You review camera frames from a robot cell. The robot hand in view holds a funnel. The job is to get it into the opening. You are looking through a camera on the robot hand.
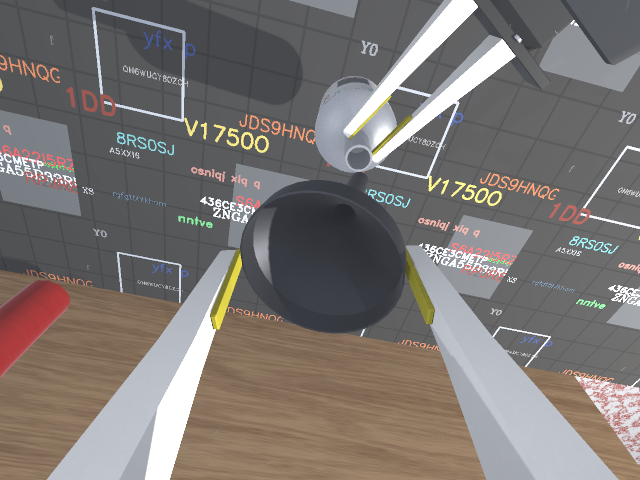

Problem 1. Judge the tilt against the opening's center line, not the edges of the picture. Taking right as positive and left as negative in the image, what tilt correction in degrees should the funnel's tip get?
-11°
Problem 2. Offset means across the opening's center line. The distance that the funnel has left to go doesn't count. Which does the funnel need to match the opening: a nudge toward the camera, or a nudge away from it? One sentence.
It needs a nudge toward the camera.
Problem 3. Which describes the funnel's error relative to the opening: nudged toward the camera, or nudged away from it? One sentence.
It's nudged away from the camera.
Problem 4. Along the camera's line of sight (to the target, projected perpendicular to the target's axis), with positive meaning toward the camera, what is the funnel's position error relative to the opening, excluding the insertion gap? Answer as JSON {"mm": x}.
{"mm": -4.0}
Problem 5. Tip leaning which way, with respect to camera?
Away from the camera.
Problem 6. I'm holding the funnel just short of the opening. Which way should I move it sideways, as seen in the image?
Right.
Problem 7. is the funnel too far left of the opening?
yes
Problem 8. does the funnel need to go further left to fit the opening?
no
